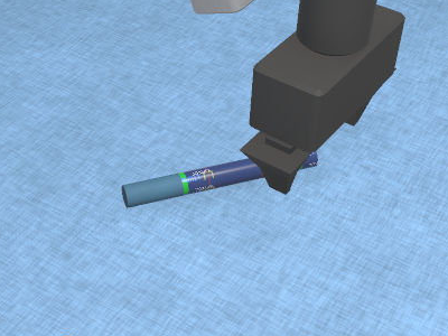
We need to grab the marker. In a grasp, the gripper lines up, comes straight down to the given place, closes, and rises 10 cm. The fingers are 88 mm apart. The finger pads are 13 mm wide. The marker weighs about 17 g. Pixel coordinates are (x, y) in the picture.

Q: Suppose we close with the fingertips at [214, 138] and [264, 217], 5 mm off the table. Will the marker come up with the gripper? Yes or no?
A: Yes
